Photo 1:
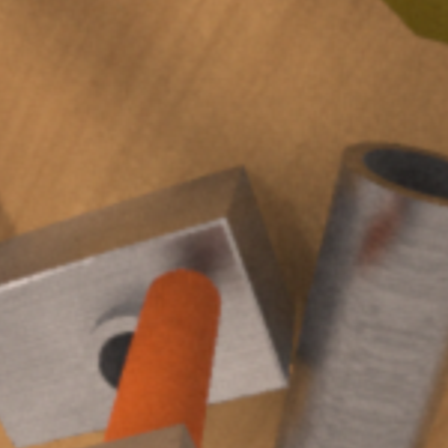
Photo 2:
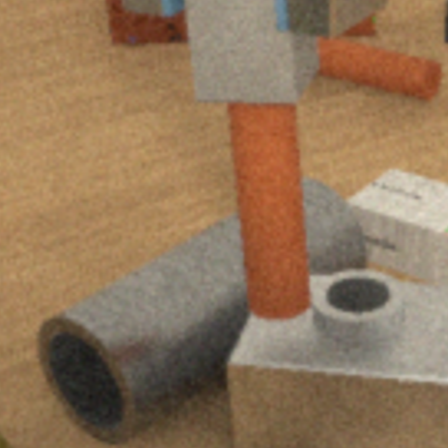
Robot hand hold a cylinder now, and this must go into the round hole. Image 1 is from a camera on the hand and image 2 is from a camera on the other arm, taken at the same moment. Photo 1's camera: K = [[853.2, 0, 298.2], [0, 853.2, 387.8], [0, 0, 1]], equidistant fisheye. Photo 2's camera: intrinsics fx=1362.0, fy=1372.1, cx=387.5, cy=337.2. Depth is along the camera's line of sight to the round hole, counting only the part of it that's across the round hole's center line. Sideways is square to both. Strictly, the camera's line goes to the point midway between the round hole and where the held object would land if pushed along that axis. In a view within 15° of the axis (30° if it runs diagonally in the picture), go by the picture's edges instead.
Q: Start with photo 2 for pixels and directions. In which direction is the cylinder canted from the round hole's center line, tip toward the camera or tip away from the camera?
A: Toward
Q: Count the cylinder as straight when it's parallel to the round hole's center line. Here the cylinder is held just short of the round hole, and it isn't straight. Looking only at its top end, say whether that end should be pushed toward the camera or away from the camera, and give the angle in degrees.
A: Toward the camera, 3°
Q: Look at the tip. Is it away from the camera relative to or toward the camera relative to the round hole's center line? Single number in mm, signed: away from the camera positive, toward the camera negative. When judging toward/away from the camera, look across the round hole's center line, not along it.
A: -7.3
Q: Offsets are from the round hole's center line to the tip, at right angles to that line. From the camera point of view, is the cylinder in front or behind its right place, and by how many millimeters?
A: In front, 7.3 mm
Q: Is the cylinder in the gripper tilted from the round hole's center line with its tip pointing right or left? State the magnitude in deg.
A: 1° right
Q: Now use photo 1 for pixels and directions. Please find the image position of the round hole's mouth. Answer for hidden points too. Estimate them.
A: x=135, y=365
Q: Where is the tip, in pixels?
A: x=183, y=303
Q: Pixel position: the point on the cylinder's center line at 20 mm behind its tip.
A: x=169, y=367
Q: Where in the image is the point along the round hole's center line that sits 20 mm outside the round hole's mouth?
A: x=111, y=426
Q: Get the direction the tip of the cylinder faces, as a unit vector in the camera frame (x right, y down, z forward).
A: [0.00, -0.58, 0.81]
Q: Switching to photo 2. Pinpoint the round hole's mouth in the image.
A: x=358, y=294
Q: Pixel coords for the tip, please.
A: x=280, y=304
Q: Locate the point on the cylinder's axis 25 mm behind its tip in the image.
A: x=270, y=199
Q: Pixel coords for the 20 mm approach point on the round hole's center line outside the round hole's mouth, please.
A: x=355, y=215
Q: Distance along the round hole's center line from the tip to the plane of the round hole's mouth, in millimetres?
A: 3.2 mm
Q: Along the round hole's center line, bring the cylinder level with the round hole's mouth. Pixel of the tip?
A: x=281, y=317
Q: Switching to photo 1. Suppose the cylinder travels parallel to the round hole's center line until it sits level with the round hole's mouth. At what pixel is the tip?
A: x=186, y=294
